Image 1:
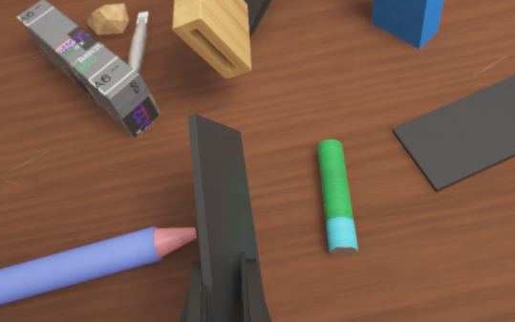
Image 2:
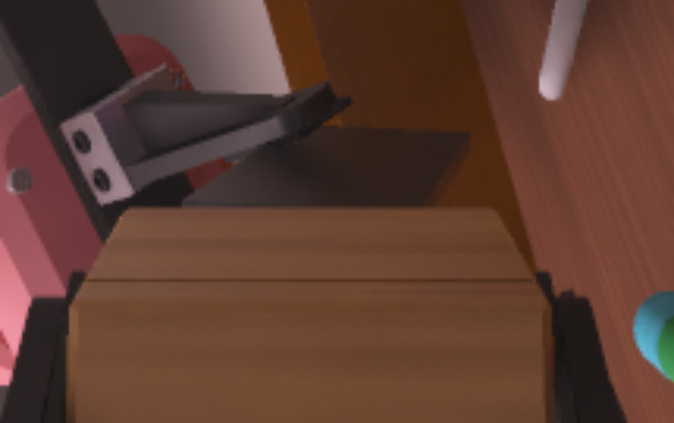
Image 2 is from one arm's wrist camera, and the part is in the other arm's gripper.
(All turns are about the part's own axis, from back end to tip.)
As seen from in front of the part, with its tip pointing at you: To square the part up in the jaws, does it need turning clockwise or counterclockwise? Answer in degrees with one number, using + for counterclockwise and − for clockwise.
30
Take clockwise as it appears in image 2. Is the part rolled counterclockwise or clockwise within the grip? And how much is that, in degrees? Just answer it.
Clockwise, 30°
